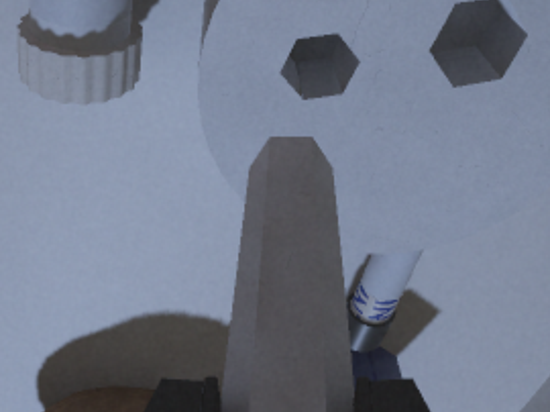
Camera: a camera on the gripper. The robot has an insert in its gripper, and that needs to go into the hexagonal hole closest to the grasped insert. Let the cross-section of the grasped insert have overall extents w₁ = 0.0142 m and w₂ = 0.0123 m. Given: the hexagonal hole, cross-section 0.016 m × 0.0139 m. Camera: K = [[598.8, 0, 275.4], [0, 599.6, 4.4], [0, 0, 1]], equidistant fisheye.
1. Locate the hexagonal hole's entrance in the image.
(320, 67)
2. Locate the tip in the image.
(291, 165)
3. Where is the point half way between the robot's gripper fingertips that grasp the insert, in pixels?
(287, 404)
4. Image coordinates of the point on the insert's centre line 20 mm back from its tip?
(290, 238)
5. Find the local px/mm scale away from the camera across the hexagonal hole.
4.4
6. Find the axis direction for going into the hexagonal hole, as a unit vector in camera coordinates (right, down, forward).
[-0.08, -0.39, 0.92]
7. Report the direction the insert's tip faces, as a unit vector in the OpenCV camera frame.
[0.03, -0.30, 0.96]
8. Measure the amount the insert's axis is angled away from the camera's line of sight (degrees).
33
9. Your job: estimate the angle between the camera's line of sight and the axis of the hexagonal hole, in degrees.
30
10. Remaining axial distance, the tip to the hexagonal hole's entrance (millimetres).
20.8 mm
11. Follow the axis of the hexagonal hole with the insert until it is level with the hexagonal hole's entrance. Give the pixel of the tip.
(281, 101)
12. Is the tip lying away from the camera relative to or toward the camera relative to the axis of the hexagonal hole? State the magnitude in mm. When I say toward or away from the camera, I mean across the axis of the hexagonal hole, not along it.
5.8 mm away
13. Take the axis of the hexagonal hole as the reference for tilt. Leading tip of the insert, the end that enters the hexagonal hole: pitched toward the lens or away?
Away
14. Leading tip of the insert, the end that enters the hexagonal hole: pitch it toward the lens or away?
Toward the lens
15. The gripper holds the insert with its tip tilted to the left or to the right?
The tip is tilted to the right.
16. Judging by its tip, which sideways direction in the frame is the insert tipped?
Right
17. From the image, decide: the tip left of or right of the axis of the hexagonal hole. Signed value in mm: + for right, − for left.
-9.1
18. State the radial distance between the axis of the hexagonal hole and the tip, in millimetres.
10.8
